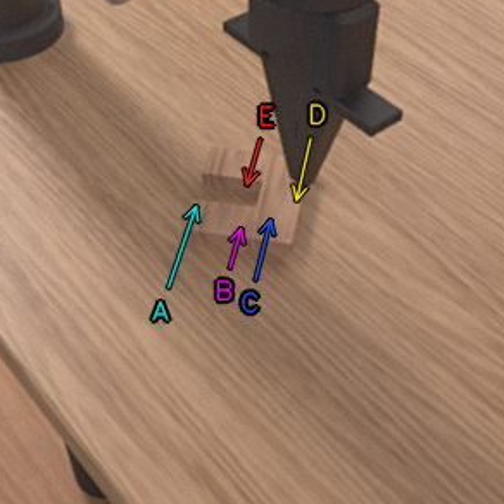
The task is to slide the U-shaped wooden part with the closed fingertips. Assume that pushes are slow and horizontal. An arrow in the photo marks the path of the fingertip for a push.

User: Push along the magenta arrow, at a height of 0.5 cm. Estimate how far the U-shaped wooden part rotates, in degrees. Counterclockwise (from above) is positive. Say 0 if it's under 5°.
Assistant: 0

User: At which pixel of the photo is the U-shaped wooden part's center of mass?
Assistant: [254, 199]
